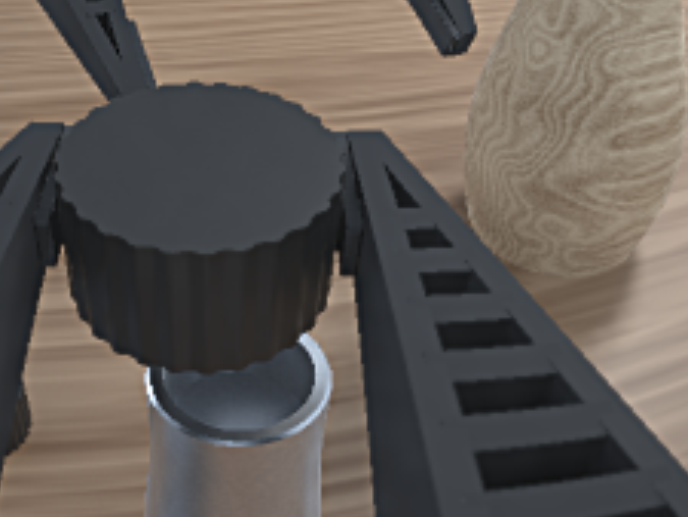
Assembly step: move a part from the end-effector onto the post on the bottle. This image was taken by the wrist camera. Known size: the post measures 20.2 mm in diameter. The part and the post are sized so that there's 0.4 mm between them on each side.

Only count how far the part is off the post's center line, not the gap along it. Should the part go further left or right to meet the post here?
right
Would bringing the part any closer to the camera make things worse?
No
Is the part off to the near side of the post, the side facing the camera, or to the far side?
far
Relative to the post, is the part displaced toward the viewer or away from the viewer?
Away from the viewer
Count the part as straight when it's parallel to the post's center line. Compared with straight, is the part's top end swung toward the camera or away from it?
The top end is swung toward the camera.
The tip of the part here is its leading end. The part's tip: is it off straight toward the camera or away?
Away, by 2°.
